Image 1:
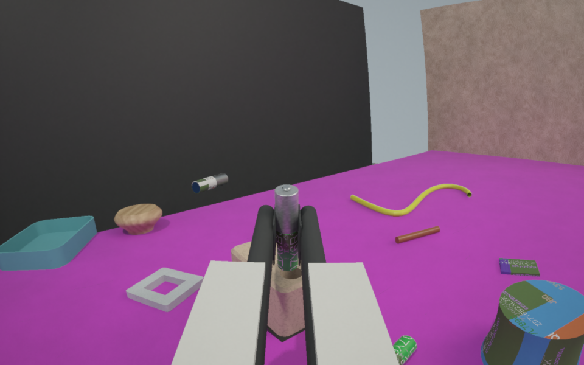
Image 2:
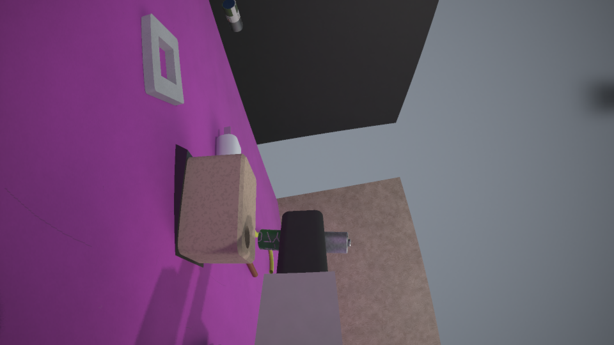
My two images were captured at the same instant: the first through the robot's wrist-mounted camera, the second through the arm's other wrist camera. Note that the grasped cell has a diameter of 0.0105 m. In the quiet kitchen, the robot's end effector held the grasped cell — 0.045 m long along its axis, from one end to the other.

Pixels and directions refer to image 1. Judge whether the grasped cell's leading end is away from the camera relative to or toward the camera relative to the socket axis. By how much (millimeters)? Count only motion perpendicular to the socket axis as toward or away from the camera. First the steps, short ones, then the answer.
Image 1: tip at (287, 264), socket at (291, 272)
Image 2: tip at (260, 239), socket at (247, 237)
Let g be the gap along the axis, d the offset away from image 1's camera, and s the offset to the right in image 1
s ≈ -1.8 mm
In image 1 it looks 4.0 mm out along the axis: 0.83 g + 0.56 d = 4.0
In image 2 it looks 1.3 mm across the axis (down is positive): -0.61 d + 0.8 s = 1.3
Solving: g = 7.8 mm, d = -4.5 mm
Final answer: 4.5 mm toward
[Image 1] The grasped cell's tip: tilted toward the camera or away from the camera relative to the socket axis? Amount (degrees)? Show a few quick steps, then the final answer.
If it were straight, the grasped cell would be seen about 57° from end-on
It's seen about 48° from end-on
Its rear end leans 57 - 48 = 9° toward the camera, so its tip points away from the camera
Final answer: 9° away
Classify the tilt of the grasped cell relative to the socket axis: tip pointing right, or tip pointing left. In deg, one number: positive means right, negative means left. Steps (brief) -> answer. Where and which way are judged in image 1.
Tip at (287, 264)
30 mm back along its center line: (286, 216)
If it were straight, that would be at (288, 211)
The difference has a component of 1.4 px left
At about 2.15 px/mm, that's 1.4 / 2.15 = 0.7 mm
Its rear end leans asin(0.7 / 30) = 1° that way, so its tip points right
Final answer: 1
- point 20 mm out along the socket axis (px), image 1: (291, 240)
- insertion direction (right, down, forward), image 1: [-0.02, 0.95, 0.31]
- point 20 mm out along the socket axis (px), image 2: (284, 236)
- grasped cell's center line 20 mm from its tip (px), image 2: (299, 241)
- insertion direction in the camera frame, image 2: [-1.00, 0.05, 0.03]
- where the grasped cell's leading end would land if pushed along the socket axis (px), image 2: (245, 239)
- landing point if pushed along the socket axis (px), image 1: (287, 277)
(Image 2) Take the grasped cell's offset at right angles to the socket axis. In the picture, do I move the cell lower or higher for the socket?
Move it higher in the picture.
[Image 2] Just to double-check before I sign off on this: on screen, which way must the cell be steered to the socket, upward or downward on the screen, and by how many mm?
Upward, 1.3 mm
